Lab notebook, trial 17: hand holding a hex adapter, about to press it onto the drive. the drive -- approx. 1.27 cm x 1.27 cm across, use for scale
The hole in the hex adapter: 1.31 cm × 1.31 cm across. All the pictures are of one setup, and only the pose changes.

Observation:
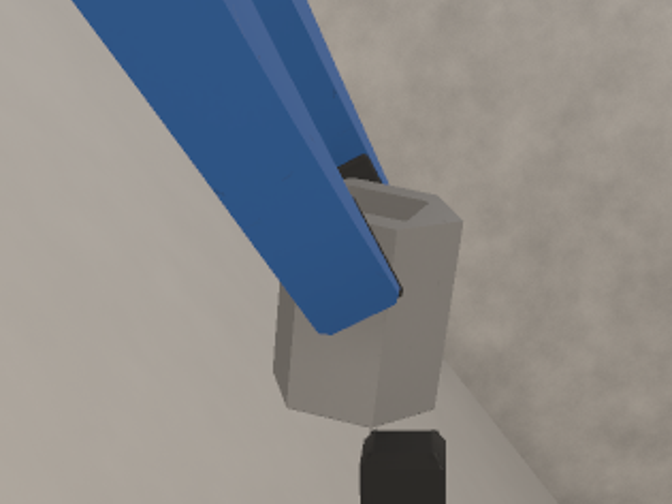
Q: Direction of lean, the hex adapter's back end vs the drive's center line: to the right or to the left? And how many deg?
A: Right, 8 degrees

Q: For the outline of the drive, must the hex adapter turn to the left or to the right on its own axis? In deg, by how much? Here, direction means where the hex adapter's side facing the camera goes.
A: Right, 13 degrees

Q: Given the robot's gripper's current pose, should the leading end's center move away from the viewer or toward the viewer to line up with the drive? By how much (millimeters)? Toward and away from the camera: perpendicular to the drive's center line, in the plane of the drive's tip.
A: Toward, 7.2 mm

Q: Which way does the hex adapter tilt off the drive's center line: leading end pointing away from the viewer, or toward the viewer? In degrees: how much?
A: Away, 4 degrees

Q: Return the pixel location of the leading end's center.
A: (352, 391)

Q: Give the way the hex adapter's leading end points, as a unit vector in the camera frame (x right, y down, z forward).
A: [-0.14, 0.87, 0.46]

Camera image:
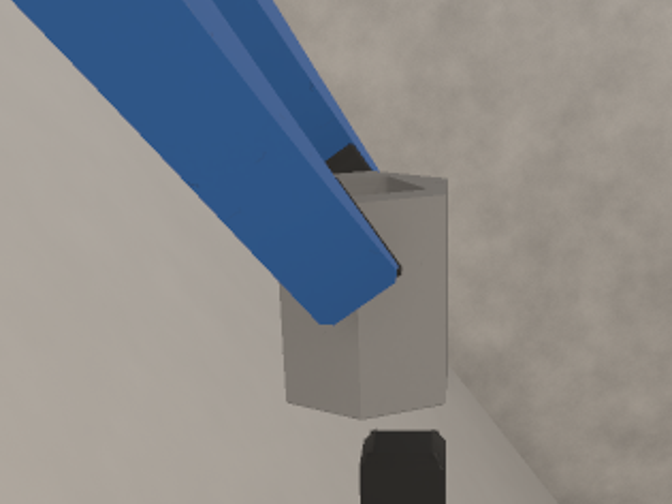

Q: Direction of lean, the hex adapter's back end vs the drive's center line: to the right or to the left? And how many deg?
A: 0 degrees

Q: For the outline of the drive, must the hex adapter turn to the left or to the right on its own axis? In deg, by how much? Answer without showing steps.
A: Left, 28 degrees

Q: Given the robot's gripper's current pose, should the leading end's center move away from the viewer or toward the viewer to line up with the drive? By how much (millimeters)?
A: Toward, 0.5 mm

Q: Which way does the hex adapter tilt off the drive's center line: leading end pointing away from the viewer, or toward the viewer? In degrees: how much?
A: 0 degrees

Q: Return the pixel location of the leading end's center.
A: (369, 389)

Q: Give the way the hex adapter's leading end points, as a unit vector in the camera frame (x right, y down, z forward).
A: [0.00, 0.91, 0.41]

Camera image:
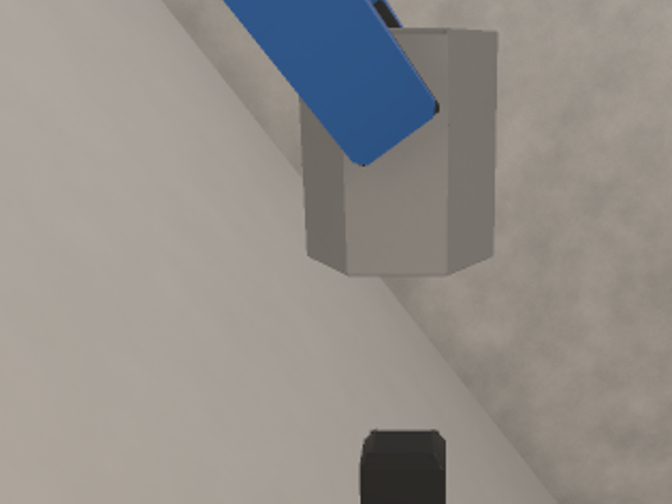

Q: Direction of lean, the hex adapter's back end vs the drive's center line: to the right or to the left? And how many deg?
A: 0 degrees

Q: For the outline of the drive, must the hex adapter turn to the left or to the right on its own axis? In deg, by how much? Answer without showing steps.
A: 0 degrees

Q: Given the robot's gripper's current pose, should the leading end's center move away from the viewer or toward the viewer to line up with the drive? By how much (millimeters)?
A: 0.0 mm

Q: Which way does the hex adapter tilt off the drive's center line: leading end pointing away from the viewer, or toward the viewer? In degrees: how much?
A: 0 degrees

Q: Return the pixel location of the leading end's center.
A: (400, 257)

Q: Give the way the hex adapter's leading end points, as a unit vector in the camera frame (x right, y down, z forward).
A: [0.00, 0.91, 0.41]

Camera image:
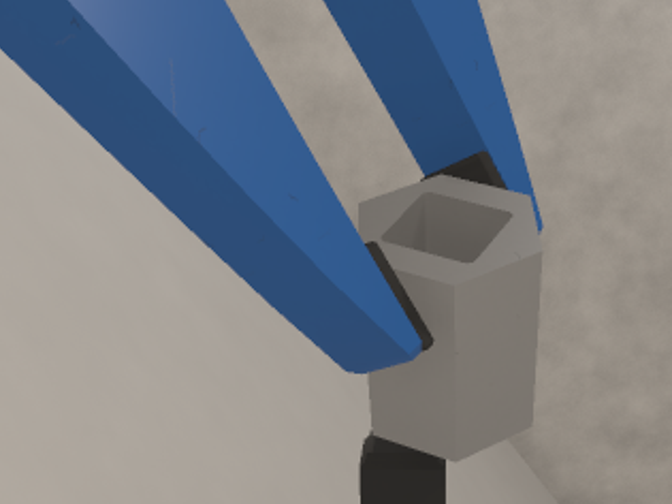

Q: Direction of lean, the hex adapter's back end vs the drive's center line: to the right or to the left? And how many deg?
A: Left, 1 degree

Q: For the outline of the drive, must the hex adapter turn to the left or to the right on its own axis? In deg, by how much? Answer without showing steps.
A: Right, 27 degrees

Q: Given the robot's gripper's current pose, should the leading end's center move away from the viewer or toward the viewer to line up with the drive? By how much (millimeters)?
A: Away, 2.7 mm

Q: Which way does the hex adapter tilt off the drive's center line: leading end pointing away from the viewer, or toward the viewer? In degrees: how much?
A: Away, 20 degrees

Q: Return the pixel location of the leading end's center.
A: (449, 402)

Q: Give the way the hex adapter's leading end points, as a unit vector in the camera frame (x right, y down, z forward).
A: [0.01, 0.71, 0.70]

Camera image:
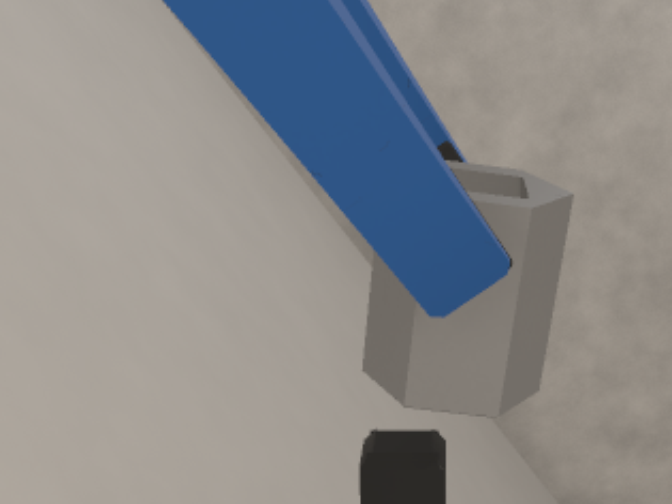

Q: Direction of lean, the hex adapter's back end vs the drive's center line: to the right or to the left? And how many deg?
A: Right, 7 degrees

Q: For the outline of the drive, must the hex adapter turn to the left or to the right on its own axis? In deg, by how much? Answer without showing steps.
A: 0 degrees

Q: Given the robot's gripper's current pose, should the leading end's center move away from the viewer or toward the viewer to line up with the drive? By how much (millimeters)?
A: Away, 0.2 mm

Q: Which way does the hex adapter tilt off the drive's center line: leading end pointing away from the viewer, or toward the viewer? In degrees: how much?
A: Away, 3 degrees

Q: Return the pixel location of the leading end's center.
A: (450, 382)

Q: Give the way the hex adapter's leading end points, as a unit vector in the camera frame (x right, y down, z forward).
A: [-0.12, 0.88, 0.46]

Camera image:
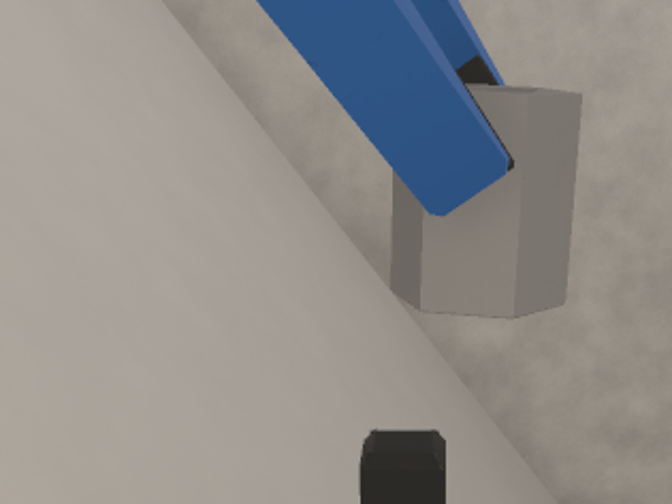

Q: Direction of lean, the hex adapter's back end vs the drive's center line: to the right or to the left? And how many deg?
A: Right, 2 degrees

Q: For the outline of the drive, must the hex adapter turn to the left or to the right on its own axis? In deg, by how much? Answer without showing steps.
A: Right, 9 degrees

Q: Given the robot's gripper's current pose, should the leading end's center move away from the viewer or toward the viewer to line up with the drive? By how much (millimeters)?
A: Toward, 6.3 mm

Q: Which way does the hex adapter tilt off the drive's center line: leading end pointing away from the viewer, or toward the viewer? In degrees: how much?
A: Toward, 2 degrees

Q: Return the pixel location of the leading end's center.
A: (476, 298)

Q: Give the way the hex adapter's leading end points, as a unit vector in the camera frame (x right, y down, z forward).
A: [-0.04, 0.93, 0.38]
